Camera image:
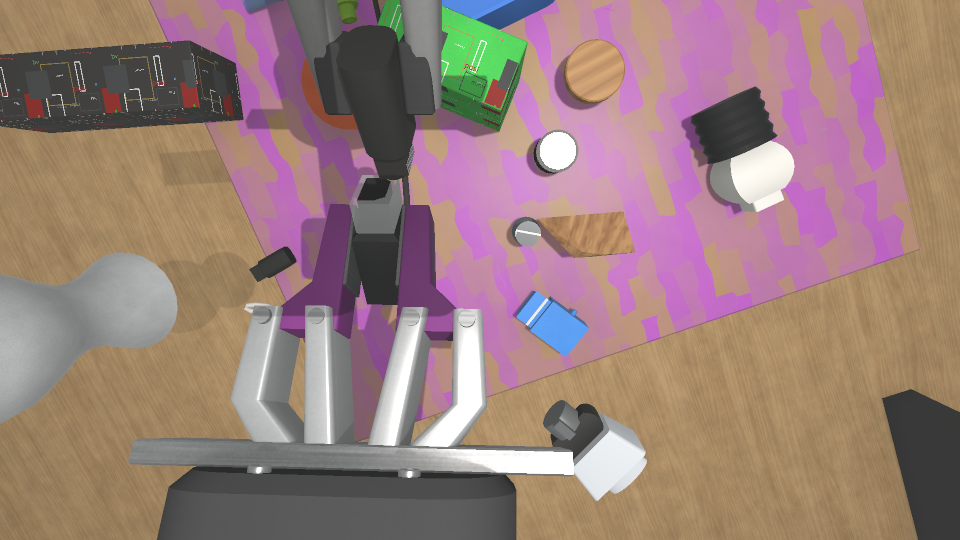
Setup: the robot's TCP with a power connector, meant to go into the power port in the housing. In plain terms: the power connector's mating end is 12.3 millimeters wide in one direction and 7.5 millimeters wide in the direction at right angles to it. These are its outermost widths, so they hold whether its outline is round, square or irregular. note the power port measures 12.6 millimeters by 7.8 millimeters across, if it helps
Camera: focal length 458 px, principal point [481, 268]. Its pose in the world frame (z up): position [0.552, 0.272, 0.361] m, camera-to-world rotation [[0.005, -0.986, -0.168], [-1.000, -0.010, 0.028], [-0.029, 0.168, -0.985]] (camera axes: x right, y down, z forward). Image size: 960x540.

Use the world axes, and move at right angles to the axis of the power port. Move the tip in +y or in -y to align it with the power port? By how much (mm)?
+y, 8.6 mm

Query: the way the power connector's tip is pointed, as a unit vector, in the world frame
[-0.64, -0.01, -0.77]

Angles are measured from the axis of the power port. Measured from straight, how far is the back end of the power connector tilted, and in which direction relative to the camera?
18°, toward the camera

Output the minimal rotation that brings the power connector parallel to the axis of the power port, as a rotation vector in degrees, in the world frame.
[0, 19, -1]

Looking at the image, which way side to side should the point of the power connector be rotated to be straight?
Left

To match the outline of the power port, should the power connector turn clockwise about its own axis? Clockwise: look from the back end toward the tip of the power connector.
No

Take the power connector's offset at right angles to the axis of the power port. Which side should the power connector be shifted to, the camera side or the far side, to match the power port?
The far side, 5.0 mm.

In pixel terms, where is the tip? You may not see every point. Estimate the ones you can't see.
[398, 163]

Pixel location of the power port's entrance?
[374, 188]

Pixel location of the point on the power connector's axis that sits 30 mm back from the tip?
[372, 66]

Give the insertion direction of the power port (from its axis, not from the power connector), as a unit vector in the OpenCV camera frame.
[0.01, 0.75, 0.66]

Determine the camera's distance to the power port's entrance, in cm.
14.0 cm

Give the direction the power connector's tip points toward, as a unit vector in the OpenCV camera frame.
[0.03, 0.50, 0.87]

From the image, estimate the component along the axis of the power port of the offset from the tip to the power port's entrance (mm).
9.8 mm

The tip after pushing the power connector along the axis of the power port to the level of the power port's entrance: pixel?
[402, 194]

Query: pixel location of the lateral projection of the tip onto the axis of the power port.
[369, 158]
